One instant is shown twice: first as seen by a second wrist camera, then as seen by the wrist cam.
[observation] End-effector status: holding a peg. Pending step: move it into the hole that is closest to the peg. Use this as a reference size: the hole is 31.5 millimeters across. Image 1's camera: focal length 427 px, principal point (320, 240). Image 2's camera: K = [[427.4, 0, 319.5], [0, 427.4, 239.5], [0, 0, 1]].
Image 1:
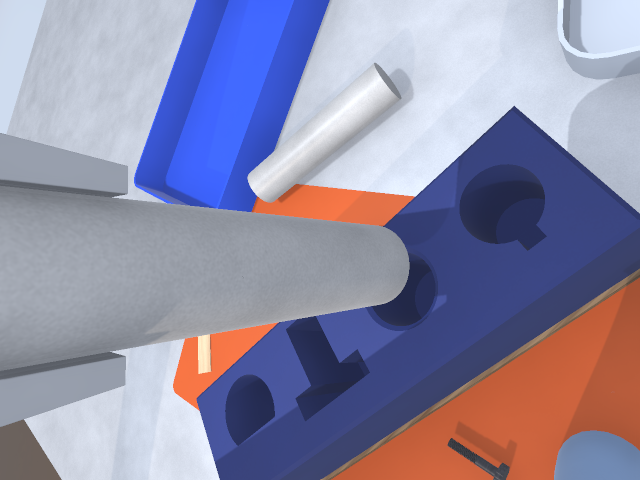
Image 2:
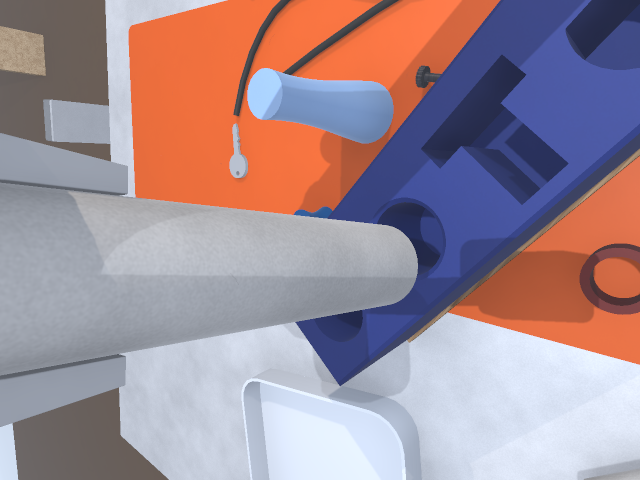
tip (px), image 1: (373, 265)
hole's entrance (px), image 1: (398, 288)
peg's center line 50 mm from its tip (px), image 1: (284, 267)
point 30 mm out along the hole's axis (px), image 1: (359, 279)
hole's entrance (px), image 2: (404, 240)
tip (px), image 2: (380, 265)
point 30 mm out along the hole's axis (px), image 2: (366, 251)
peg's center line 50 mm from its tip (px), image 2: (292, 268)
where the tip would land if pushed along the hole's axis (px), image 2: (406, 255)
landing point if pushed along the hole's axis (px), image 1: (399, 272)
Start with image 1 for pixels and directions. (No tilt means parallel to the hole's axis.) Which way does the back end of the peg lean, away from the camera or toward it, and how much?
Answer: Toward the camera, 2 degrees.
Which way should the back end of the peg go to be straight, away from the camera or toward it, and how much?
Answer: Away from the camera, 2 degrees.
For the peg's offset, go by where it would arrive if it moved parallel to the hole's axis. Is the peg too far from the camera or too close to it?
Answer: Too far from the camera, by 1.2 mm.
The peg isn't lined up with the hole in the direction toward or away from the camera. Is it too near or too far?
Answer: Too far
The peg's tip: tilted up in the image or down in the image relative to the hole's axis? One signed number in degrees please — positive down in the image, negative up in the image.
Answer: -9
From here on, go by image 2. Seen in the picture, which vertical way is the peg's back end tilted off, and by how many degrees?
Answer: Up, 9°
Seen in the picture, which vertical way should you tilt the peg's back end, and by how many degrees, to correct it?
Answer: Down, 9°
